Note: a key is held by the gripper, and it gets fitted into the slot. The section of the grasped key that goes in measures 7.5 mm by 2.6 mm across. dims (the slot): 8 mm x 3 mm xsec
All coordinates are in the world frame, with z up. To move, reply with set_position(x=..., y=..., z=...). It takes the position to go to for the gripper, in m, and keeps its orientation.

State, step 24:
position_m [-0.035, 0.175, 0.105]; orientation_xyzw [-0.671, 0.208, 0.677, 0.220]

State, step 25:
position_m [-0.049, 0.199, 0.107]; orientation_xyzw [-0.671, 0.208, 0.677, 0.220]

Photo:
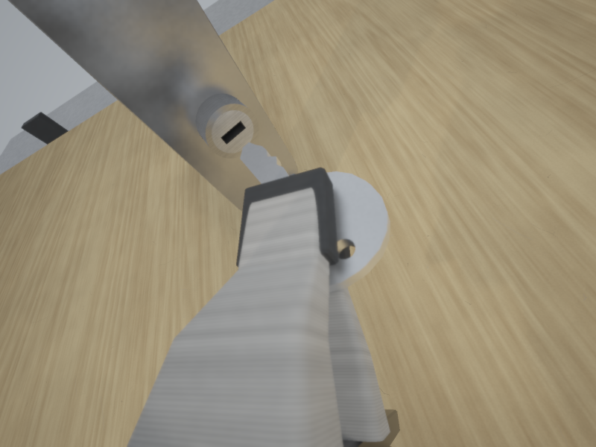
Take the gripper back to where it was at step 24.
set_position(x=-0.035, y=0.175, z=0.105)
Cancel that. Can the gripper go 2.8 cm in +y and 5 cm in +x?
set_position(x=0.001, y=0.227, z=0.107)
